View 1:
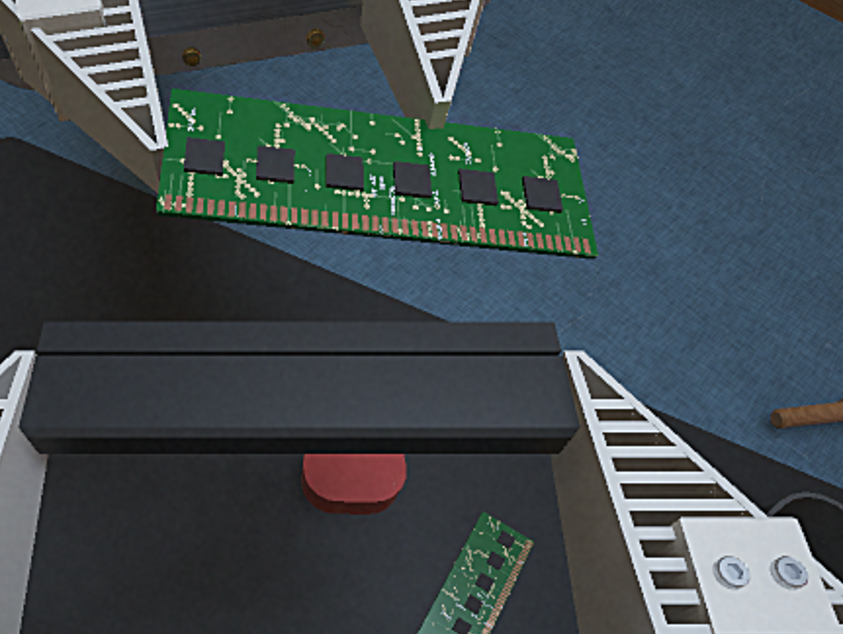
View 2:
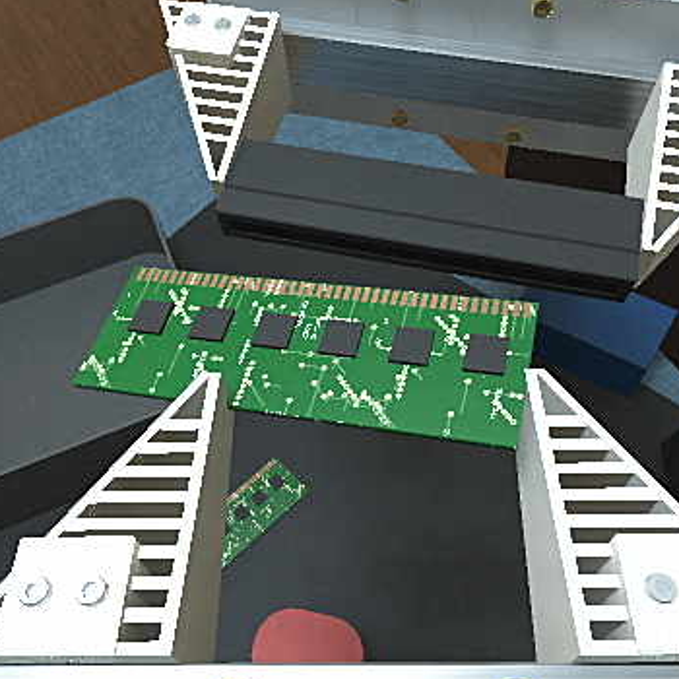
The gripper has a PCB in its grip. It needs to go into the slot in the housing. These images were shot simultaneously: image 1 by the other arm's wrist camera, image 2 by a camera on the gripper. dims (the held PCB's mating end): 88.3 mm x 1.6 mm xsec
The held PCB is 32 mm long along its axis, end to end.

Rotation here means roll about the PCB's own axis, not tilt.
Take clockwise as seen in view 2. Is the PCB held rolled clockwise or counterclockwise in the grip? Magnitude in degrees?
counterclockwise, 7°
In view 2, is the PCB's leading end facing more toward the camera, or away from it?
away
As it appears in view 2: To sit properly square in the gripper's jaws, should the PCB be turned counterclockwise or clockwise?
clockwise
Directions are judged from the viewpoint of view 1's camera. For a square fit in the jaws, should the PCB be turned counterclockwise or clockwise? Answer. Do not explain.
counterclockwise
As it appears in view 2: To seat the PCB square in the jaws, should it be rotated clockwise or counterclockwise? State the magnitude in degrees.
clockwise, 7°
